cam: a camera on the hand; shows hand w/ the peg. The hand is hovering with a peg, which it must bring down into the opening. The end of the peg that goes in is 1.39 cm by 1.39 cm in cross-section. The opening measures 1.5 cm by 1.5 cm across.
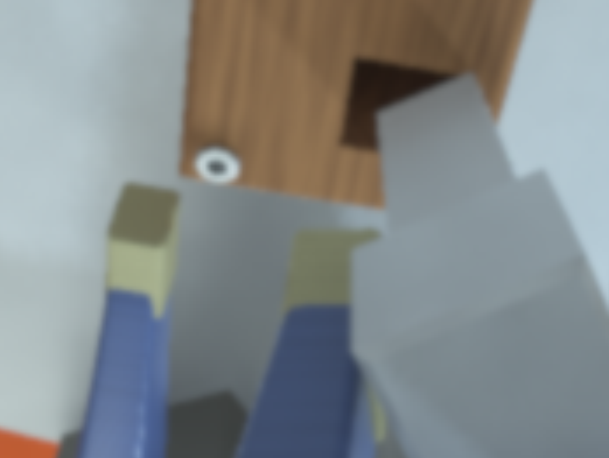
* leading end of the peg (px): (445, 138)
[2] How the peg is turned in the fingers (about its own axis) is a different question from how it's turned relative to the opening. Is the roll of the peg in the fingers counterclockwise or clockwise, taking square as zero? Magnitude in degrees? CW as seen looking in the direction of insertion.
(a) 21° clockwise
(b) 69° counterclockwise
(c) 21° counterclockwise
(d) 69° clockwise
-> c
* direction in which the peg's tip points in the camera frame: [-0.12, -0.39, 0.91]
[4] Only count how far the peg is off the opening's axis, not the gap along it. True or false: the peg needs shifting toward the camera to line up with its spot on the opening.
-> True
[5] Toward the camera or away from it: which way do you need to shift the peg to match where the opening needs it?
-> Toward
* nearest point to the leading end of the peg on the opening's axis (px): (400, 129)
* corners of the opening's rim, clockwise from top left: (355, 56), (467, 77), (444, 163), (338, 145)
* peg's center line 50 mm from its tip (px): (482, 278)
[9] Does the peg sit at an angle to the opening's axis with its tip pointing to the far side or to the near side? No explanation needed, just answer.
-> far side
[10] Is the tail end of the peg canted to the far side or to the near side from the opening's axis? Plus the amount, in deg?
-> near side, 22°
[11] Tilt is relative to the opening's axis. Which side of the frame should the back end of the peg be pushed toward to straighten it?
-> Left
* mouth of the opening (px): (401, 112)
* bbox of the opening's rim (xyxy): [338, 56, 467, 163]
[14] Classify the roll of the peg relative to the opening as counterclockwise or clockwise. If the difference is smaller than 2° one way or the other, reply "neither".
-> counterclockwise
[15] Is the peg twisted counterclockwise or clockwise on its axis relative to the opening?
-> counterclockwise
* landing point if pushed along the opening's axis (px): (445, 121)
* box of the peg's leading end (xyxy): [376, 71, 512, 203]
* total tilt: 22°
